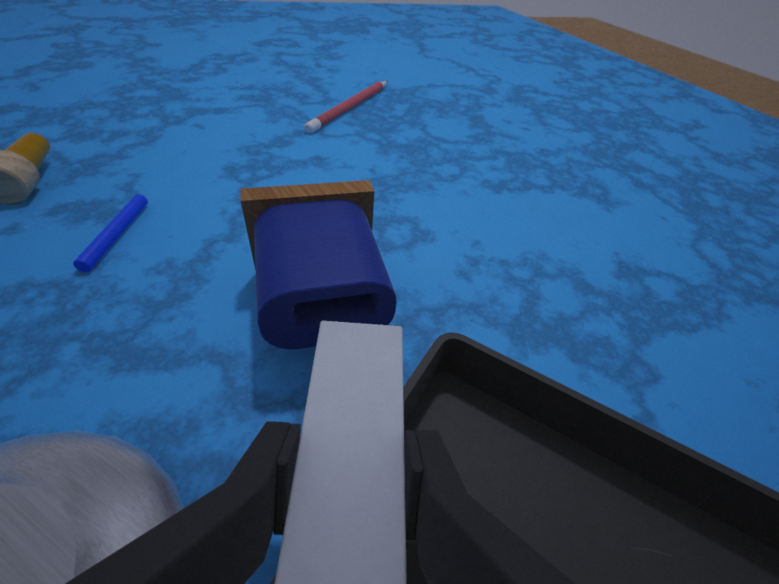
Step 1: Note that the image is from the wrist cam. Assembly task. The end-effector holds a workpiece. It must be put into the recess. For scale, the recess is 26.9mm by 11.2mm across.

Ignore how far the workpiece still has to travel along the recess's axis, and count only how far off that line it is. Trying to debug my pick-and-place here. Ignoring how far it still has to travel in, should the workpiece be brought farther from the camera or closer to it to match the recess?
Closer

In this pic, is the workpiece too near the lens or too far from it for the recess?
Too far

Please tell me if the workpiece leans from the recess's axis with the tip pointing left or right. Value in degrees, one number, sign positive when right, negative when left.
15

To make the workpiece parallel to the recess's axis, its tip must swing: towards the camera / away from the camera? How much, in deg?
Towards, 2 degrees

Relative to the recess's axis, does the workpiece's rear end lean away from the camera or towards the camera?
Towards

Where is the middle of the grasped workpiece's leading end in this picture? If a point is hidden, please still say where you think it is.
(361, 331)

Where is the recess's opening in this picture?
(337, 309)

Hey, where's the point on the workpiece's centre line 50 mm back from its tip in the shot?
(346, 512)

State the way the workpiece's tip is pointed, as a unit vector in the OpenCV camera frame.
[0.01, -0.70, 0.72]

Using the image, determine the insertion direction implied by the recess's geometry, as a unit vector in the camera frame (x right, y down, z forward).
[-0.25, -0.69, 0.68]

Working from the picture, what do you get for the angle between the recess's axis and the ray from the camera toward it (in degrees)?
49 degrees

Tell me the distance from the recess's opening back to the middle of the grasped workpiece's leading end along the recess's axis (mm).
8.9 mm
